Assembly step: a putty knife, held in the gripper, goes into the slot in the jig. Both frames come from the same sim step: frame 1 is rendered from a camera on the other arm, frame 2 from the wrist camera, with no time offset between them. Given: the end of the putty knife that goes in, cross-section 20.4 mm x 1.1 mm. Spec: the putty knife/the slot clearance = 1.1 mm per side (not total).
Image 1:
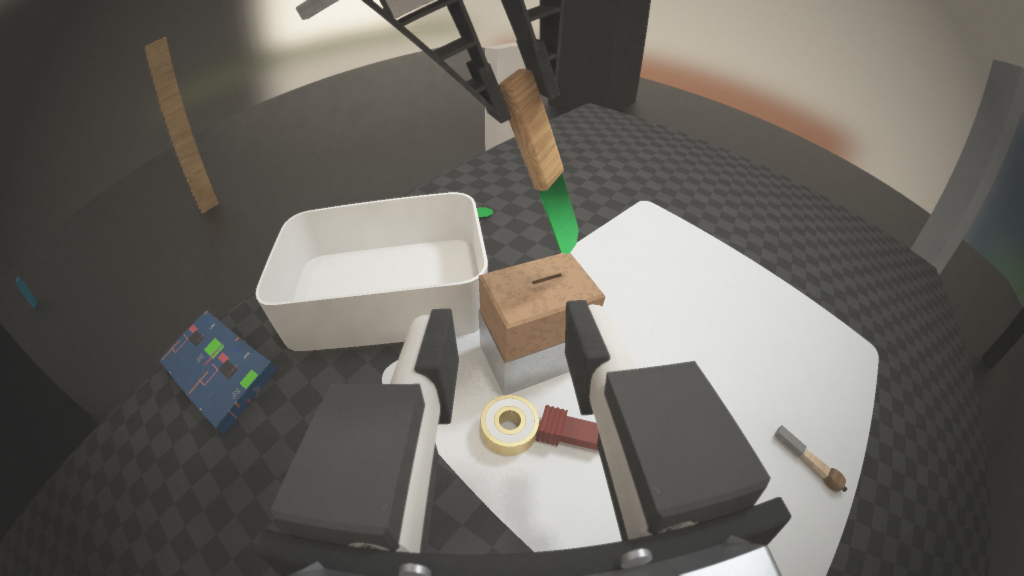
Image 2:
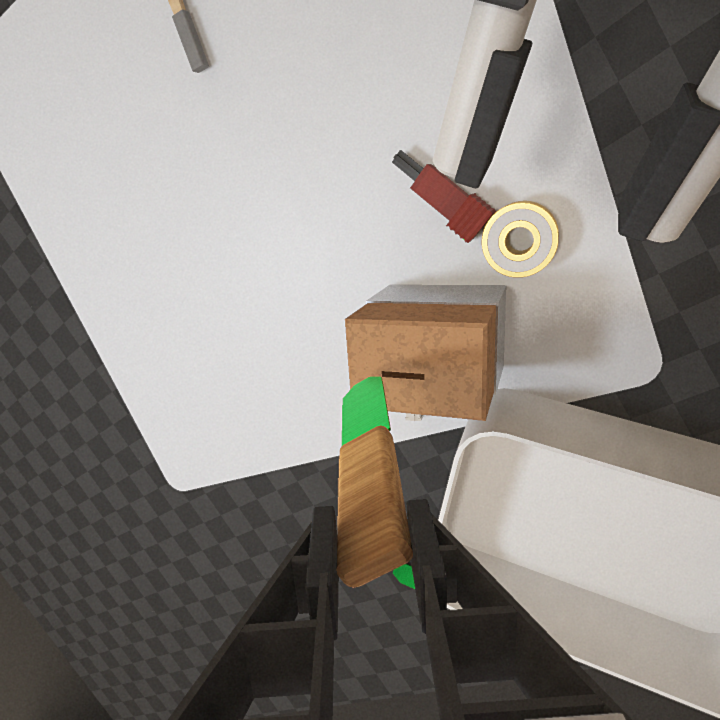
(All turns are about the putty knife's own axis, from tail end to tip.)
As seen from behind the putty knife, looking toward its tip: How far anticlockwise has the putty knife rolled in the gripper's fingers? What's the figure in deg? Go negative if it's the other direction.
28

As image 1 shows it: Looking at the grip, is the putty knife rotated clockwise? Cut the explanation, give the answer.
no

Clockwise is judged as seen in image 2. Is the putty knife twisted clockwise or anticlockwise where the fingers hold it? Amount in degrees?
28 degrees anticlockwise

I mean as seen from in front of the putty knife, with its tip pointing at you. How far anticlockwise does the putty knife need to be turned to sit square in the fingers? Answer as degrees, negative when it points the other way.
28

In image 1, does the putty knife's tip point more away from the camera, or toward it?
away
